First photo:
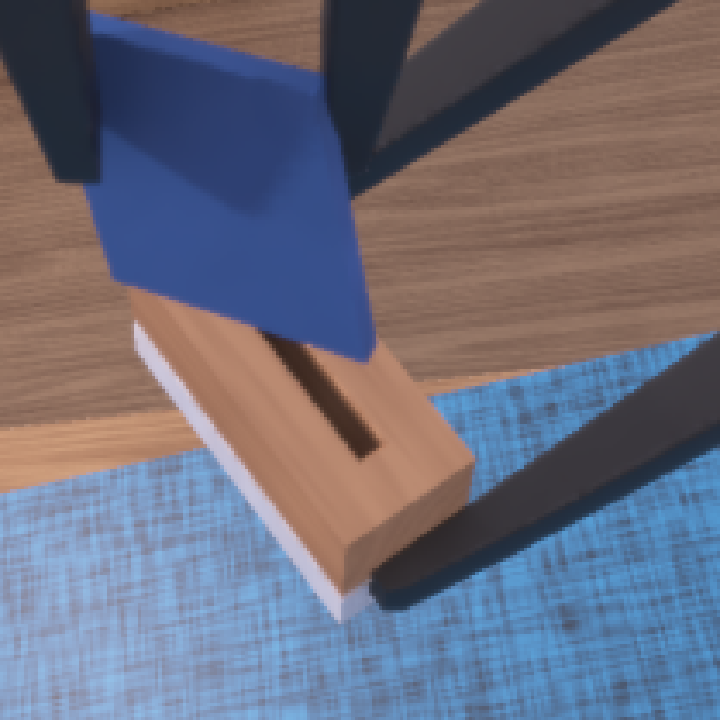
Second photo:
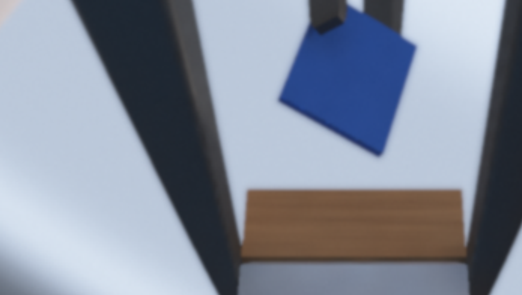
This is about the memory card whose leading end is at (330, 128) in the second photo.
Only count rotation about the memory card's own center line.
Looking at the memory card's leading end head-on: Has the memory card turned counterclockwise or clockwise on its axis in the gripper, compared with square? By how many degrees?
Counterclockwise, 29.3°
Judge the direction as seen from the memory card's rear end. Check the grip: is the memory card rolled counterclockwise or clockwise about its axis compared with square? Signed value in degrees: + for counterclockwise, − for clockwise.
-29.3
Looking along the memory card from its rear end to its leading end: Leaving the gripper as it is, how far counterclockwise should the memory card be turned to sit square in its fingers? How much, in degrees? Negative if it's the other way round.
29.3
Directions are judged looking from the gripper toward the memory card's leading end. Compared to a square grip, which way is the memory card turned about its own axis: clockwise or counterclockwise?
Clockwise
